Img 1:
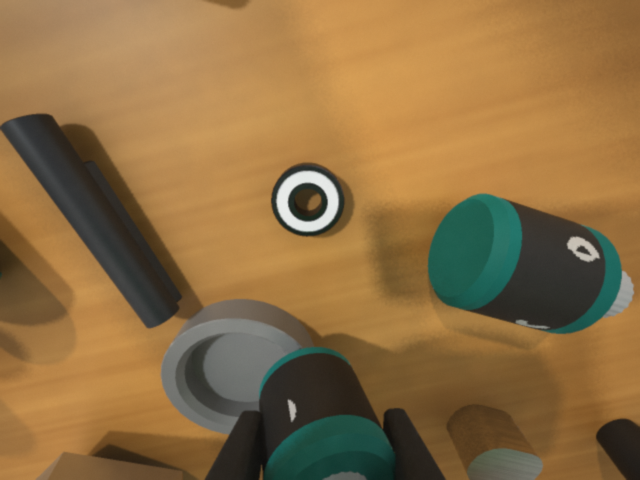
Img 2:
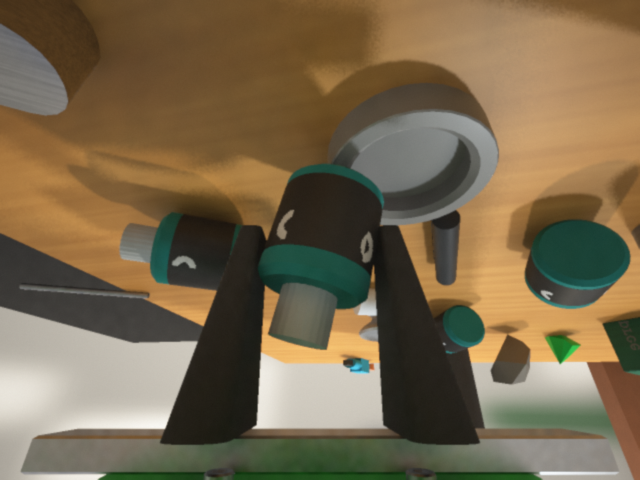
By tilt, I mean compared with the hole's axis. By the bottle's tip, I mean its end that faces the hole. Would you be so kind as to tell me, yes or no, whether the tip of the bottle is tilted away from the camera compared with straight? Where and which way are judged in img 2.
No
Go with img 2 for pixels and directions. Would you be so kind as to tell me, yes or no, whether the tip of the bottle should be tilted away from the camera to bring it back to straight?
Yes
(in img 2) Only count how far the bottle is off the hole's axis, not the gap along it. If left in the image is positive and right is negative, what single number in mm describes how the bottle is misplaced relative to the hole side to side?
+21.3 mm
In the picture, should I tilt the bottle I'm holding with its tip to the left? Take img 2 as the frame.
Yes
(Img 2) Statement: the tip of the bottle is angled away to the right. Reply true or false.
true
